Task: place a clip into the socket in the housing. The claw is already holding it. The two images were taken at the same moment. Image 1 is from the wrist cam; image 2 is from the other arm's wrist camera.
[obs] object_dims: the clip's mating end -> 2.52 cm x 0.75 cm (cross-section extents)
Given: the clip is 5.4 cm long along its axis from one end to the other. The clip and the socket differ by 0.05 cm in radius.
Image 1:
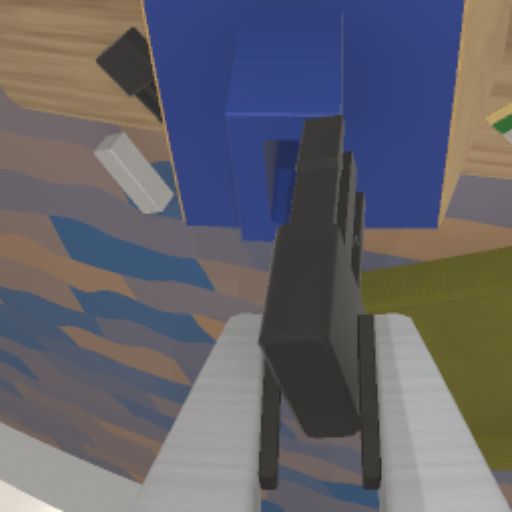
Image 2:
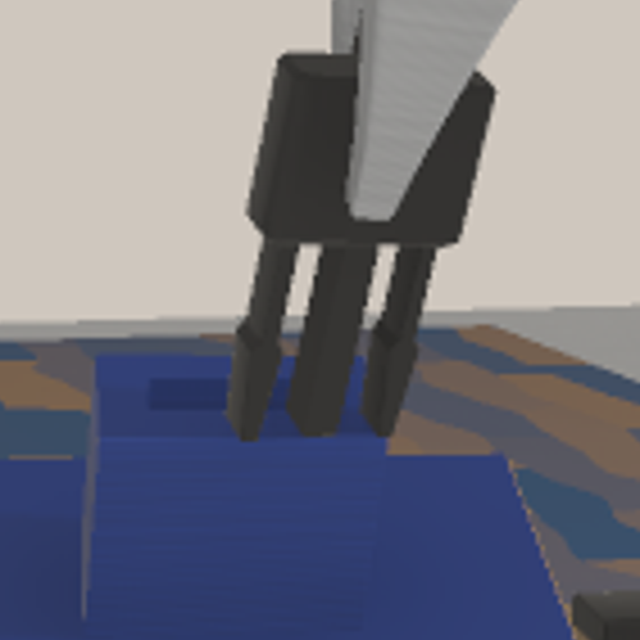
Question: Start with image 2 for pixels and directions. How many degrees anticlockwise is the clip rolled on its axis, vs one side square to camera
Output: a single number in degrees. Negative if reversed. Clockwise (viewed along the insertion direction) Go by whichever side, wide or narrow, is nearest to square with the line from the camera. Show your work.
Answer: Across its tip, its midline runs from [232, 427] to [383, 422]
Square to the camera, that would run from [229, 408] to [389, 441]
So it's rolled about 27° anticlockwise
So: 27
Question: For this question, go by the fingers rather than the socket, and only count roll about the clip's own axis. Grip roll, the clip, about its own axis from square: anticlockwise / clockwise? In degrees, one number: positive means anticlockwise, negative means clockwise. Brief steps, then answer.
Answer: Across its tip, its midline runs from [232, 427] to [383, 422]
Square in the fingers, that would run from [228, 417] to [388, 431]
So it's rolled about 13° anticlockwise
So: 13
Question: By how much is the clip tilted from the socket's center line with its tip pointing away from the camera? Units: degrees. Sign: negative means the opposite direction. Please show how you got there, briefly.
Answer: If it were straight, the clip would be seen about 57° from end-on
It's seen about 61° from end-on
Its rear end leans 61 - 57 = 4° further from the camera, so its tip points nearer to the camera
So: -4
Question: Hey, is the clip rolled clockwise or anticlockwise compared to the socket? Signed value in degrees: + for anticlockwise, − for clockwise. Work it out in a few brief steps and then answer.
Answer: Across its tip, its midline runs from [232, 427] to [383, 422]
Matched to the socket, that would run from [229, 418] to [388, 431]
So it's rolled about 12° anticlockwise
So: 12
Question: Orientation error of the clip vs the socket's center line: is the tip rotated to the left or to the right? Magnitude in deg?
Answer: 5° left
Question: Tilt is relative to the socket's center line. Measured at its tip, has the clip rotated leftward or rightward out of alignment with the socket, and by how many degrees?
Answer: Leftward, 5°
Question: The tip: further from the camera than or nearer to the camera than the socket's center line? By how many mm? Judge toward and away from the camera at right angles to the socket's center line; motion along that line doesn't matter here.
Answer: 8.5 mm nearer
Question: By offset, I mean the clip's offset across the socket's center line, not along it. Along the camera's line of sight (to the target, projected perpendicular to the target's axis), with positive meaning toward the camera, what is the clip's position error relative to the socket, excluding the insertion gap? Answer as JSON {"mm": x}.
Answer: {"mm": 8.5}
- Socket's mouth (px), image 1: [287, 184]
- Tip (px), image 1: [336, 161]
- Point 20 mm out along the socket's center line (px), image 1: [281, 262]
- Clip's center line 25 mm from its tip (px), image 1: [326, 255]
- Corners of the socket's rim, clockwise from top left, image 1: [262, 139], [305, 140], [309, 224], [270, 223]
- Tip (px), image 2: [309, 425]
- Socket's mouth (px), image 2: [239, 394]
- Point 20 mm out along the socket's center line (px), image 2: [252, 272]
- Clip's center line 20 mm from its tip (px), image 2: [338, 297]
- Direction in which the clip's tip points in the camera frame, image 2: [-0.23, 0.93, 0.28]
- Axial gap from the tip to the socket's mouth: 1.5 mm
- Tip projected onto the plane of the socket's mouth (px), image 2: [308, 434]
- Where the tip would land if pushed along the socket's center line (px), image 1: [336, 155]
